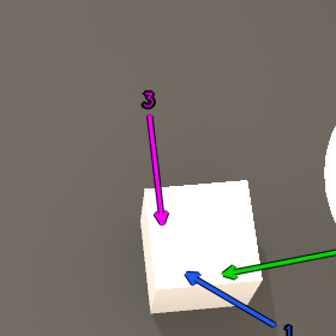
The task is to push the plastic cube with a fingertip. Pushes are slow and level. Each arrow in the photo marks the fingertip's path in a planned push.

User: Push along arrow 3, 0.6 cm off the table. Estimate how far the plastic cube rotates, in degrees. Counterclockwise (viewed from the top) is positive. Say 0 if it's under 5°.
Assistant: 10

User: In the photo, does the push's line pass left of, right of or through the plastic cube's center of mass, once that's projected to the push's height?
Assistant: Left of it

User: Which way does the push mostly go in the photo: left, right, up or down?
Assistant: down

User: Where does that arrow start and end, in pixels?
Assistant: From (149, 116) to (162, 223)
